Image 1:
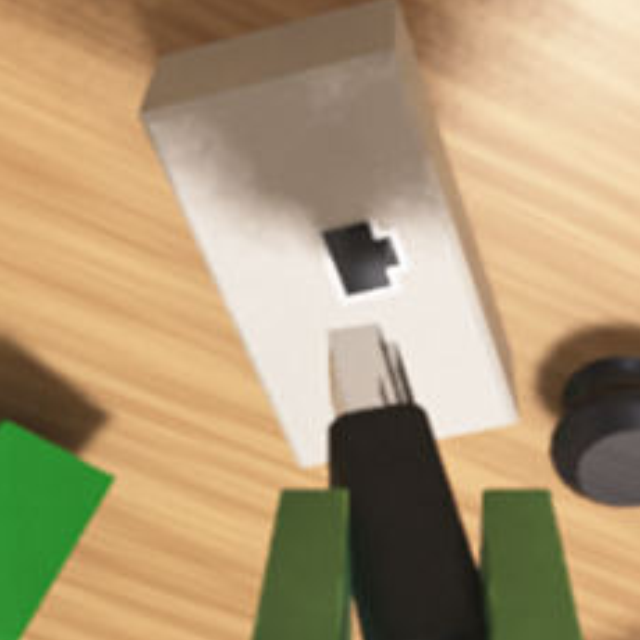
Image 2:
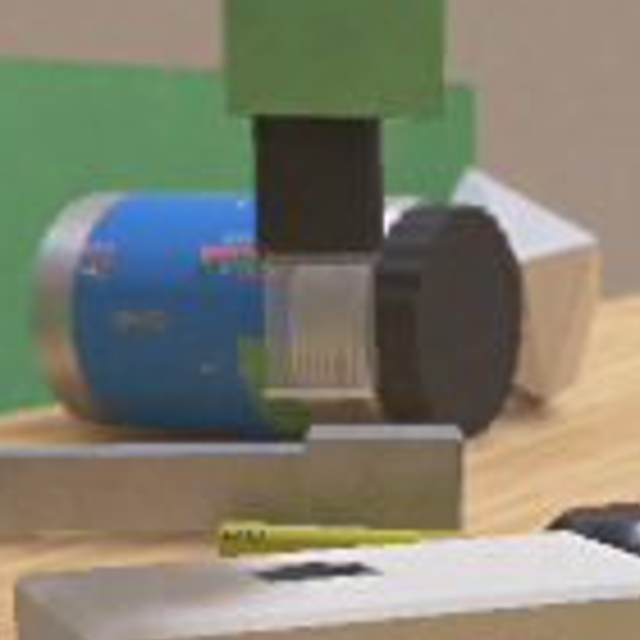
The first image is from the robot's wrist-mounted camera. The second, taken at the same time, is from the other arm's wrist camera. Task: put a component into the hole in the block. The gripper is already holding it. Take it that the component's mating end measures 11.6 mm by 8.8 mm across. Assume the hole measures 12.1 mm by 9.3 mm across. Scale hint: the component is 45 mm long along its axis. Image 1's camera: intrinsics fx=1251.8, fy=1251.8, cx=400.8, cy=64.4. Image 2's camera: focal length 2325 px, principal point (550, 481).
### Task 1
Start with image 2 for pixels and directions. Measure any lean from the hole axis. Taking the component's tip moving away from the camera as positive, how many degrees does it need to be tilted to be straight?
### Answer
12.6°
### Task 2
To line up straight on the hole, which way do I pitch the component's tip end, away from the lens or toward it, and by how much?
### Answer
Away from the lens, 12.6°
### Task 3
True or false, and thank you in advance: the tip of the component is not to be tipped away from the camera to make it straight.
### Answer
False
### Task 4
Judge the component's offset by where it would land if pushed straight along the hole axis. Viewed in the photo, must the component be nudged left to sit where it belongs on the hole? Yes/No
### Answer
Yes
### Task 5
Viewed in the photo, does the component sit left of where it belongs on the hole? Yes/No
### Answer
No
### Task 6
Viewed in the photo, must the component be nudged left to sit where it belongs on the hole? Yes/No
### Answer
Yes
